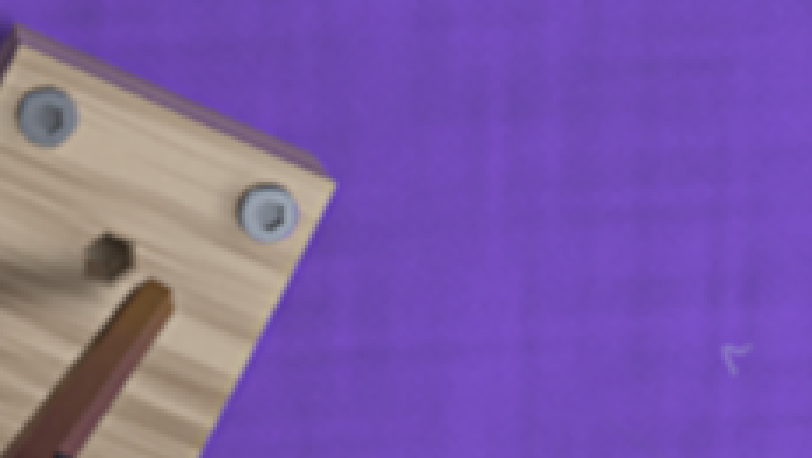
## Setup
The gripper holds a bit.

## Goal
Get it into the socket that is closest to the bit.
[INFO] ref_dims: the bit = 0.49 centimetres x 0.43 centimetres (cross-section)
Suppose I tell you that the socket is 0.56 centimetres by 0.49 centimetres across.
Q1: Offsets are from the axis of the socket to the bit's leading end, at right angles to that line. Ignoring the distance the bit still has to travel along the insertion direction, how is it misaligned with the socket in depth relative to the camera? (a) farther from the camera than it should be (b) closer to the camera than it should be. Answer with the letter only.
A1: a
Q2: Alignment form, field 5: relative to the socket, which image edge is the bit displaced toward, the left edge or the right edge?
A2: Right edge
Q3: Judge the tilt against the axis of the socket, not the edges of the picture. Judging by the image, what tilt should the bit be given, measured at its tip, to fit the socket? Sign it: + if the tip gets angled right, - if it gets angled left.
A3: -17°
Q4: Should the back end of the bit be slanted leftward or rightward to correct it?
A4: It should be slanted rightward.
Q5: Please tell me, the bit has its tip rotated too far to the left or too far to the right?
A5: Too far to the right.
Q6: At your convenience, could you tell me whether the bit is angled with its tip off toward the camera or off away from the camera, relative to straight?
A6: Away
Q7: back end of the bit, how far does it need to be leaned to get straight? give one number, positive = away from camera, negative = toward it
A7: +10°
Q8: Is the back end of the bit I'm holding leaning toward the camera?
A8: Yes.
